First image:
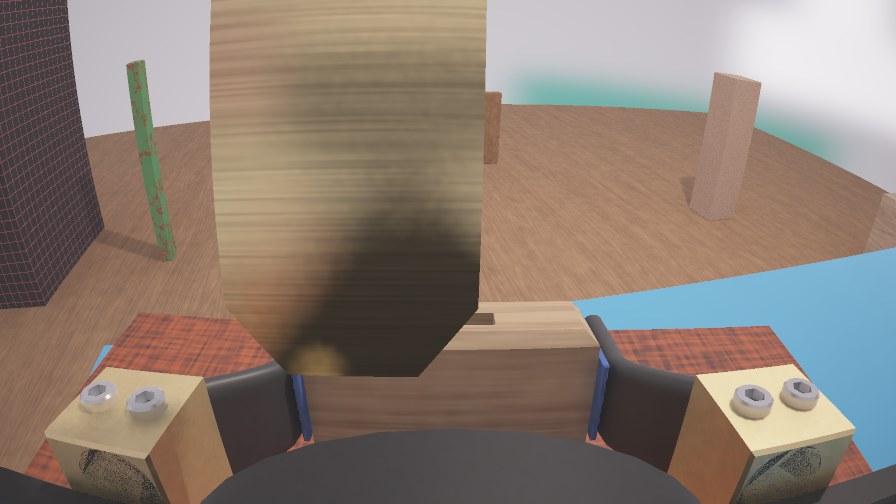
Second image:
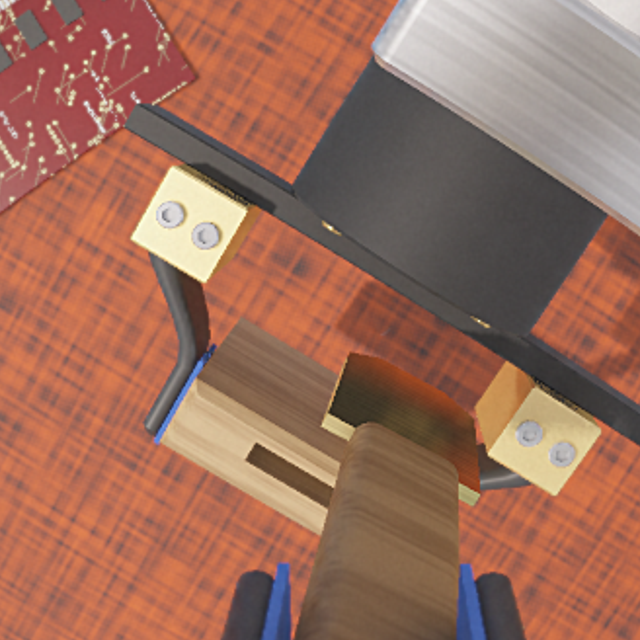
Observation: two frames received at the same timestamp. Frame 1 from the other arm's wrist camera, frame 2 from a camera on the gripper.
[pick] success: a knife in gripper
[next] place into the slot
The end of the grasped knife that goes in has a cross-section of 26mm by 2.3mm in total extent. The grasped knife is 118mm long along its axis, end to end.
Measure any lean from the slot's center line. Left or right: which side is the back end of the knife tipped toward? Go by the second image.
Left

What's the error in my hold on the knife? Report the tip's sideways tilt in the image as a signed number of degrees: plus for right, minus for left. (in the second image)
2°

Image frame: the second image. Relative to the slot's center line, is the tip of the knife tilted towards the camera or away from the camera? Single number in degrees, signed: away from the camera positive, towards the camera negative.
-1

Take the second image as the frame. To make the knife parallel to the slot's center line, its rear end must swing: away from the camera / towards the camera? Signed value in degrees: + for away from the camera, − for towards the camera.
-1

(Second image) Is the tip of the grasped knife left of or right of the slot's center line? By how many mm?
Right, 16.8 mm

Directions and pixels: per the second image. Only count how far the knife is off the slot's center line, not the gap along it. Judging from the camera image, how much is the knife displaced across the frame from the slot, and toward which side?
16.8 mm toward the right

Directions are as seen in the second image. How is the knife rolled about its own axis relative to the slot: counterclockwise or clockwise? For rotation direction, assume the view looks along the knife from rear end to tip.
Counterclockwise

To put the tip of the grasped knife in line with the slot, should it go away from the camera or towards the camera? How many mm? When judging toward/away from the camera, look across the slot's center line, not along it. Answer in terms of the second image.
Away, 28.8 mm

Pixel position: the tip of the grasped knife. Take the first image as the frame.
(353, 373)

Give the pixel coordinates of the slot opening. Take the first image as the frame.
(412, 319)

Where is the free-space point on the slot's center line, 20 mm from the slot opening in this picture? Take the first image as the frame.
(408, 205)

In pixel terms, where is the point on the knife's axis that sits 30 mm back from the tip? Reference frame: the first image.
(343, 81)

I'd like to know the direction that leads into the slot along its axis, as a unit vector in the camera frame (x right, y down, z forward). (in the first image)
[0.00, 0.95, 0.30]

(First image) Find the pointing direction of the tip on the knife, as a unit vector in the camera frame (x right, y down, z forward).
[-0.02, 0.96, 0.27]

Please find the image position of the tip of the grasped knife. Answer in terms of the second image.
(411, 378)

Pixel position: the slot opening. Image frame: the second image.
(309, 486)

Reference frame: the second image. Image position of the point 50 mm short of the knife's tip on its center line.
(399, 481)

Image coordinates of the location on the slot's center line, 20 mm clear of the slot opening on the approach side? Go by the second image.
(299, 526)

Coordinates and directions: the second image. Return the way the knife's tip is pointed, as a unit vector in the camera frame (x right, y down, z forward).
[0.07, -0.34, 0.94]

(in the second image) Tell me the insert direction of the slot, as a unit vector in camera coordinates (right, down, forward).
[0.03, -0.33, 0.94]

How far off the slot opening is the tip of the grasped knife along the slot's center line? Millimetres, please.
9.0 mm

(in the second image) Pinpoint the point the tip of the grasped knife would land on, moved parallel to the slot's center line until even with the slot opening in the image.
(411, 365)

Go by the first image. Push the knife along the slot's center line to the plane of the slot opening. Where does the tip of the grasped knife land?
(360, 438)
